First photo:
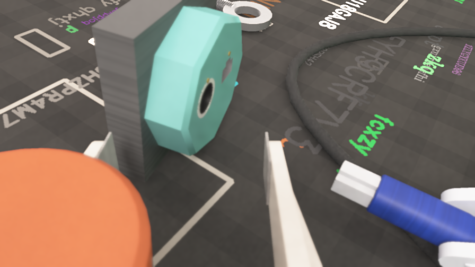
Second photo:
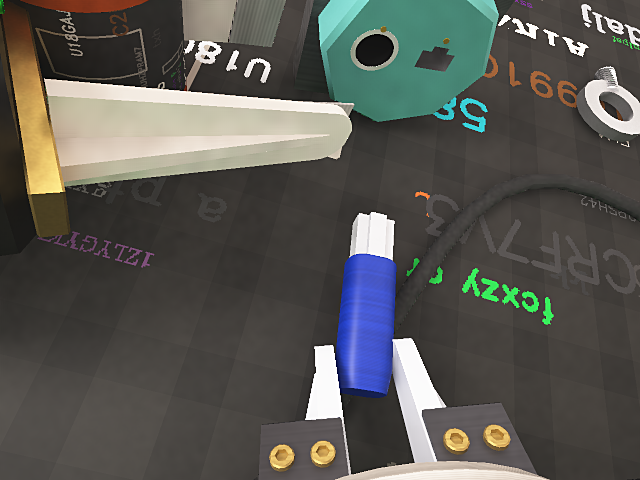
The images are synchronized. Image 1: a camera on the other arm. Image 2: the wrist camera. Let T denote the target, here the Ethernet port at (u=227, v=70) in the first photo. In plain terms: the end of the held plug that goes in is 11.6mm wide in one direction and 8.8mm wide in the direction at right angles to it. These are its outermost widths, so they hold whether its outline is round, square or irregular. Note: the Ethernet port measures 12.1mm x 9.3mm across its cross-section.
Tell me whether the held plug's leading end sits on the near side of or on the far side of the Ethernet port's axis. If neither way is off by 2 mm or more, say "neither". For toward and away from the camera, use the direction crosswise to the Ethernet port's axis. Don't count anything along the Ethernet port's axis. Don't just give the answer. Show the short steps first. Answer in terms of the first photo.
The first photo: tip at [337, 174], Ethernet port at [227, 70]
The second photo: tip at [373, 221], Ethernet port at [434, 61]
Let g be the gap along the axis, d the offset away from the first photo's camera, and s the offset downward in the first photo
s ≈ 27.1 mm
In the first photo it looks 53.5 mm out along the axis: 0.97 g + 0.26 d - 0.02 s = 53.5
In the second photo it looks 39.6 mm out along the axis: 0.69 g + 0.7 d + 0.18 s = 39.6
Solving: g = 57.6 mm, d = -7.2 mm
Answer: near side
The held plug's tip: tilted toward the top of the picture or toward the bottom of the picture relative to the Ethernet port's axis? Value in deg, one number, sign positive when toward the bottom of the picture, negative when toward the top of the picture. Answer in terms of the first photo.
-6
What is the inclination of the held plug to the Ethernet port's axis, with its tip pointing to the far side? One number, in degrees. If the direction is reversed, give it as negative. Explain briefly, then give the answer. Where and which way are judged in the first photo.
If it were straight, the held plug would be seen about 95° from end-on
It's seen about 89° from end-on
Its tail end leans 95 - 89 = 6° to the near side, so its tip points to the far side
Answer: 6
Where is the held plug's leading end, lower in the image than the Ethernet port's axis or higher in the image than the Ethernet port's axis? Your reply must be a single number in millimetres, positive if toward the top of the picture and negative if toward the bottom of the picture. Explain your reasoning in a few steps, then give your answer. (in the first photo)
Tip at [337, 174], Ethernet port at [227, 70]
Gap along the axis ≈ 57.9 mm
Pushed straight in, it lands at [203, 129]
Its miss has a component of 63.0 px toward the bottom of the picture
Scale that way ≈ 2.32 px/mm
Offset = 63.0 / 2.32 = 27.2 mm
Answer: -27.2
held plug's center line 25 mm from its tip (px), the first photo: [400, 204]
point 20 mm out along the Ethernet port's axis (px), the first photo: [270, 83]
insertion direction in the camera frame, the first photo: [-0.93, -0.31, 0.19]
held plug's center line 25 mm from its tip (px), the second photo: [368, 294]
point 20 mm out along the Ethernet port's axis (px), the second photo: [443, 104]
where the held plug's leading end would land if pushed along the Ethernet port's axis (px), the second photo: [358, 86]
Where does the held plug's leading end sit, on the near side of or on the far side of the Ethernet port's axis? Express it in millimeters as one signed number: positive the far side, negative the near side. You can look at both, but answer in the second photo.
2.9
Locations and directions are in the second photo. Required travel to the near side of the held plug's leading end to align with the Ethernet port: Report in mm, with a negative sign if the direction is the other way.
2.9
